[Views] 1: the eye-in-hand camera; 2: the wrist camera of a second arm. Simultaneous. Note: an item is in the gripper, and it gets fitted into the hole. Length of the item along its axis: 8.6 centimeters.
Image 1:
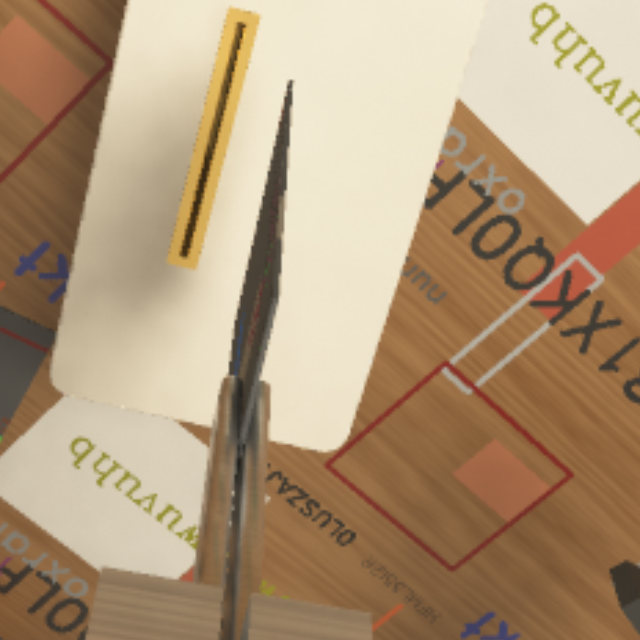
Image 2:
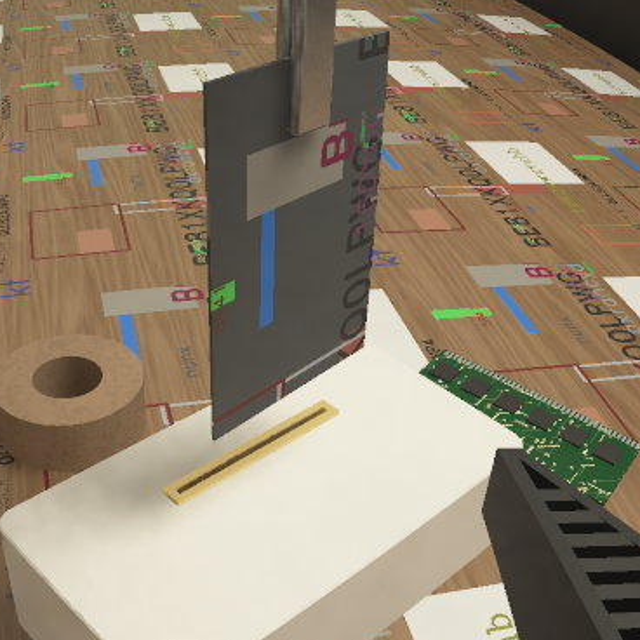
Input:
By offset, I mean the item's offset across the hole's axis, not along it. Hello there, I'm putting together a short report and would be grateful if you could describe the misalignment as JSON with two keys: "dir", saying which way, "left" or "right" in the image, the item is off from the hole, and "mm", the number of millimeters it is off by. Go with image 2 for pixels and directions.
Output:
{"dir": "right", "mm": 8.5}

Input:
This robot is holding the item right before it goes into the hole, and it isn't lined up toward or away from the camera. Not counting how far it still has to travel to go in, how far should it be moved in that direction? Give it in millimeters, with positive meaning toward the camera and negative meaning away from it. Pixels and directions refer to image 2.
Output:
-8.7 mm

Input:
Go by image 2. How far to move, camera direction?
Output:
8.7 mm away from the camera.

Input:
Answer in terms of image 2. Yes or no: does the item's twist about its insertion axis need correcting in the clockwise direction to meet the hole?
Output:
Yes

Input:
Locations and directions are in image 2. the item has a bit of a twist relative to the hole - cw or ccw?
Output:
ccw

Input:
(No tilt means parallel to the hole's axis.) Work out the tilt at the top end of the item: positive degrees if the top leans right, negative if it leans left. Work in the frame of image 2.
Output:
-2°

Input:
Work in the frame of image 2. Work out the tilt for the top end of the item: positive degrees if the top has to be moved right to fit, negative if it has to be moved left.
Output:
+2°

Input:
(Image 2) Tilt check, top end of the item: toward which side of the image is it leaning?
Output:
Left
